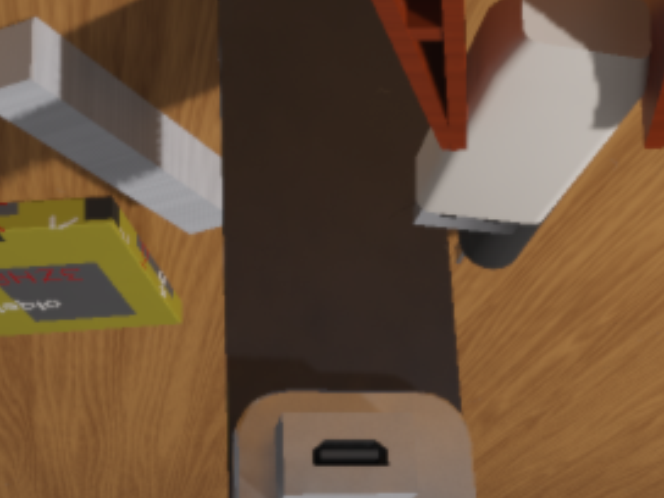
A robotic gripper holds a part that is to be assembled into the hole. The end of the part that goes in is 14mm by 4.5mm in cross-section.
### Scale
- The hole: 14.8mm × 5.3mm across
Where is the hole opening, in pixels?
(350, 452)

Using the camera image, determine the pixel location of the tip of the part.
(463, 215)

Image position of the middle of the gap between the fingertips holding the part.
(553, 80)

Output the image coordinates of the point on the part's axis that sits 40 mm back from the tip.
(558, 65)

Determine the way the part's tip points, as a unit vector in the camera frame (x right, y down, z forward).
[-0.28, 0.23, 0.93]

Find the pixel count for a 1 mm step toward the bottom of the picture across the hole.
5.0

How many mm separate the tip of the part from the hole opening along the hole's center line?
72.7 mm

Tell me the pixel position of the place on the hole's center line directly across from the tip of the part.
(450, 318)

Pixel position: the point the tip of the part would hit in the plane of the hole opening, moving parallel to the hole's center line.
(361, 377)

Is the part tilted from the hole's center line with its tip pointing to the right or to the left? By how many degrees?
right, 1 degree

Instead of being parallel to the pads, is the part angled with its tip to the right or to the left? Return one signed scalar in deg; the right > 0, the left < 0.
-16

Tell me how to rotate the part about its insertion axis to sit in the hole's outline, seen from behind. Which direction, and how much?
Counterclockwise, 4 degrees

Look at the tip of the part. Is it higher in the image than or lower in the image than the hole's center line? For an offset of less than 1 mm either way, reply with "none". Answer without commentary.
higher

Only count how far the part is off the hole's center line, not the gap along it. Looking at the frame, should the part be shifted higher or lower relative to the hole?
Lower

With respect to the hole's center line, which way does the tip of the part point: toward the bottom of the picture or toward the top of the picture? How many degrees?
up, 3 degrees

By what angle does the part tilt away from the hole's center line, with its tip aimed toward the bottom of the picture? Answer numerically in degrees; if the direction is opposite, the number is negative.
-3
